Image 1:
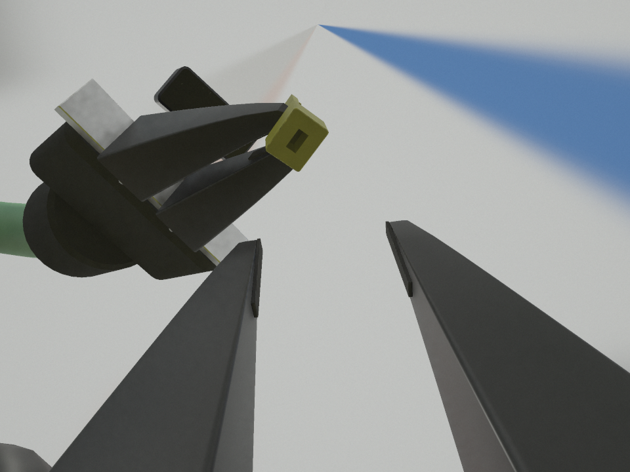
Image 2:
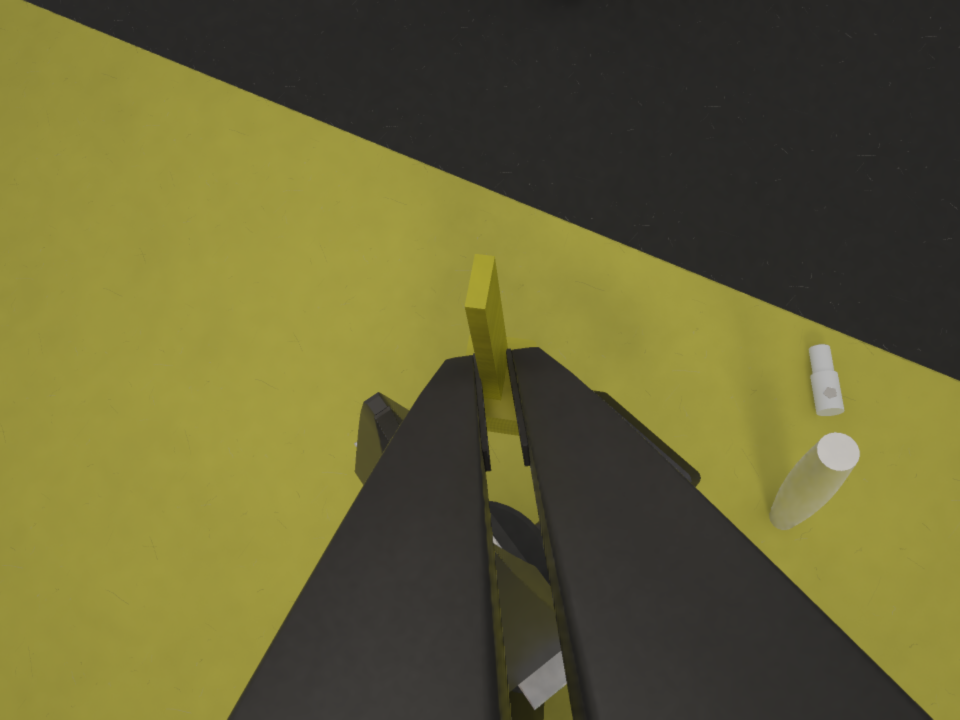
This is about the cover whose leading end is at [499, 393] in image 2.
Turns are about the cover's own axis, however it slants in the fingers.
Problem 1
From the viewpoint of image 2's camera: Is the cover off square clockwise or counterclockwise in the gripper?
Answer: clockwise

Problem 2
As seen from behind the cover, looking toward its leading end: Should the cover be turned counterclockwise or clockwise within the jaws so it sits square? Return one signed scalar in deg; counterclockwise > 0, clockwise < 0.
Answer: 17

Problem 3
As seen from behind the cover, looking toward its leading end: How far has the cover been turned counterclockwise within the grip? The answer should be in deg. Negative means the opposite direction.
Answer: -17
